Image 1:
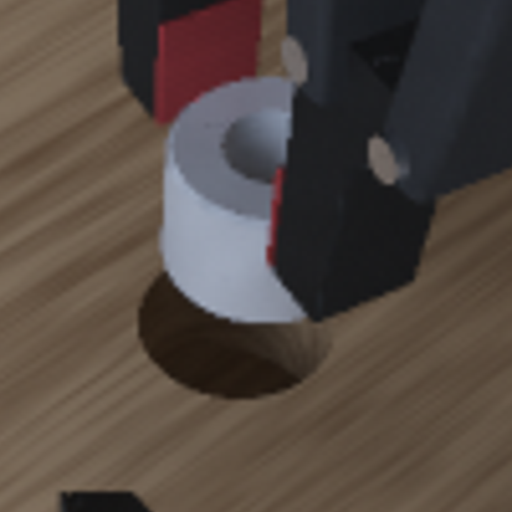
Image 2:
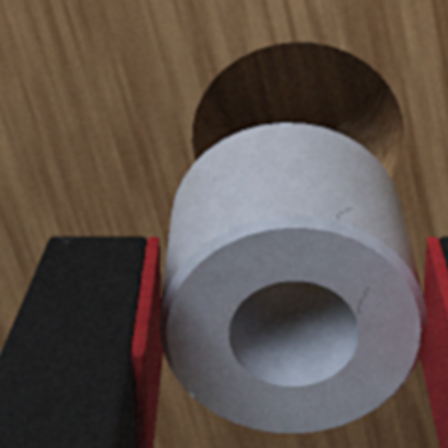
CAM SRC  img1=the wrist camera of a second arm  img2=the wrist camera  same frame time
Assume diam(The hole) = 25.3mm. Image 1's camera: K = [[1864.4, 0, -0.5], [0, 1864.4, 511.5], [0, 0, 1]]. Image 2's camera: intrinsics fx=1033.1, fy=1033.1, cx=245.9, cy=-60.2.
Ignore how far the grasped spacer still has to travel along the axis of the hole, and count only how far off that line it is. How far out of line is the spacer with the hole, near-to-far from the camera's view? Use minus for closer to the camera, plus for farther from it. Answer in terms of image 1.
-0.6 mm
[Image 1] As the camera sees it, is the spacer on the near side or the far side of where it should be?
the near side
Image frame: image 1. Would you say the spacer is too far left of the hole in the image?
No
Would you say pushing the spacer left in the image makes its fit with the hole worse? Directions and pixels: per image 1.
No
